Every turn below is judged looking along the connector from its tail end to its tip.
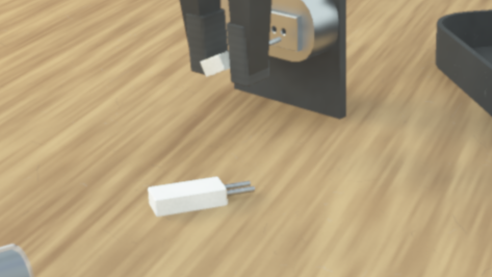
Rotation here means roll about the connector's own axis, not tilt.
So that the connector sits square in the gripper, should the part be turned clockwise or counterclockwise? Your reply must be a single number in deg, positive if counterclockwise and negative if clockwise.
-26
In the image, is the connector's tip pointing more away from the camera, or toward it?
Away
